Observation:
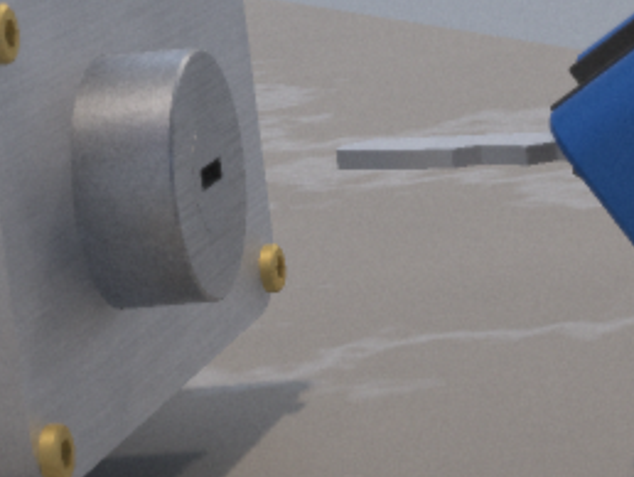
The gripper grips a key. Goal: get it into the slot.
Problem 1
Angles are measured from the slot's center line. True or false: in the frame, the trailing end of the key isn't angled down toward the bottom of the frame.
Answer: False
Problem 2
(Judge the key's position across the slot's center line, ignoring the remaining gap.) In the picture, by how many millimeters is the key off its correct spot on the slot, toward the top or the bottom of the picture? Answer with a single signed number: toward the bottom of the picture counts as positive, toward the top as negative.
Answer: -0.7 mm
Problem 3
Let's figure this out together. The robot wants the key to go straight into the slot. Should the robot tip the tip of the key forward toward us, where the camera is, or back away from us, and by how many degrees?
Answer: Forward toward us, 4.9 degrees.
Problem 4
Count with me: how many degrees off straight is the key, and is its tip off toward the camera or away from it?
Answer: 4.9 degrees, away from the camera.
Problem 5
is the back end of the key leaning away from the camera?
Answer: no
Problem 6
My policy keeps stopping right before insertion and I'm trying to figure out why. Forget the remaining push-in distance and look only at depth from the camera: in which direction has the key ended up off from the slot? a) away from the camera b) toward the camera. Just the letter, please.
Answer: b
